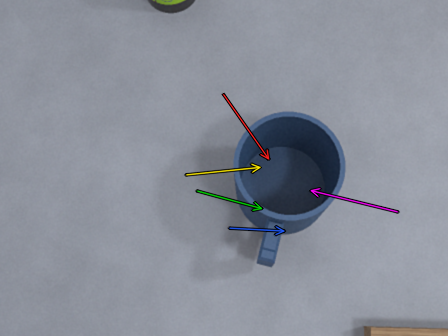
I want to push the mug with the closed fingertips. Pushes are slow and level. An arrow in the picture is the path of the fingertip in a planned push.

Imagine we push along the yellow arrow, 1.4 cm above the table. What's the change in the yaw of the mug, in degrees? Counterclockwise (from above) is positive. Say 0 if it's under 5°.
-20
